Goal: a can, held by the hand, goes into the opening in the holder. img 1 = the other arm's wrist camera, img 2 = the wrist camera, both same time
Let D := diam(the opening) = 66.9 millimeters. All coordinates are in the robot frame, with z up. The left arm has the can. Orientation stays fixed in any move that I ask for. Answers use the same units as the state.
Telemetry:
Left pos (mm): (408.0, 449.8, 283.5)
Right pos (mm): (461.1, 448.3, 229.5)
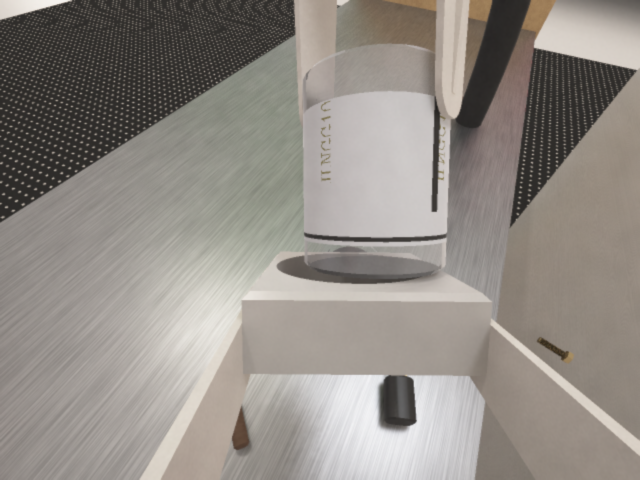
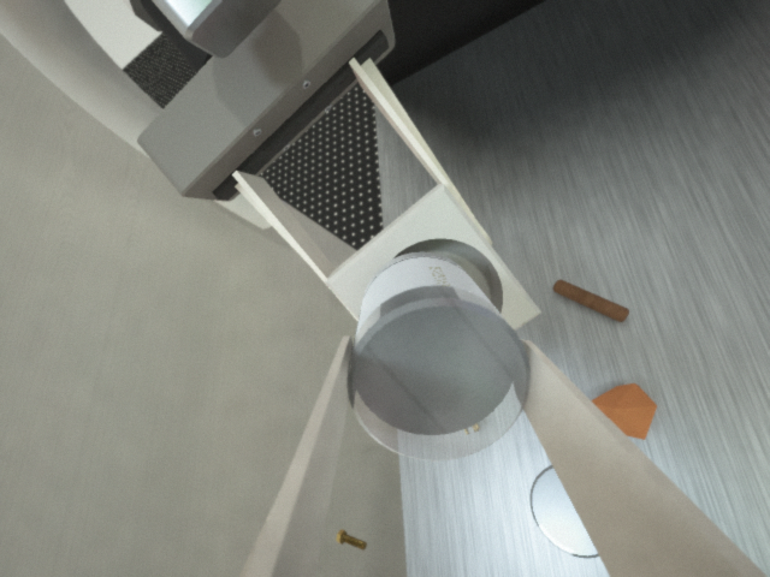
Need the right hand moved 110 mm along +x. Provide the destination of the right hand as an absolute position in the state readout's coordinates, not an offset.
(571.1, 448.3, 229.5)
